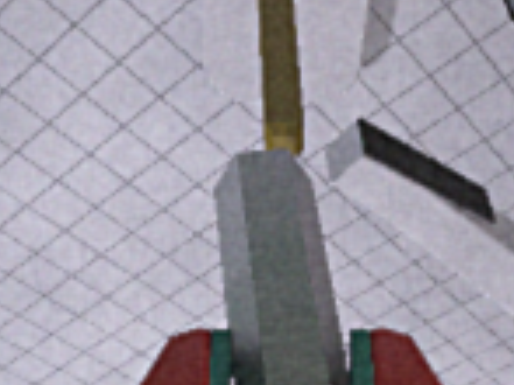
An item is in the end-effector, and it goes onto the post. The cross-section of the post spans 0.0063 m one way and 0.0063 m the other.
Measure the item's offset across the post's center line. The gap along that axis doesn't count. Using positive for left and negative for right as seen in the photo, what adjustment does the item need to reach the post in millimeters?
-3.6 mm

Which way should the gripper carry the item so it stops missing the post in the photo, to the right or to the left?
It should carry it to the right.

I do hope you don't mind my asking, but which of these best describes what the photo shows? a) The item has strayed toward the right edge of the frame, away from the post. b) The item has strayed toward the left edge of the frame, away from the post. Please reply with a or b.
b

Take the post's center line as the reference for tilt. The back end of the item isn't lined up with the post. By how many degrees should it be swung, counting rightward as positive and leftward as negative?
-4.2°

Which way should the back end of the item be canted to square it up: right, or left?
It should be canted left.

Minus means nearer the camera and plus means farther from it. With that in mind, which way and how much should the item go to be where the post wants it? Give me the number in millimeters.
+1.4 mm

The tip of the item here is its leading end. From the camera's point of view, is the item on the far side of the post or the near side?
The near side
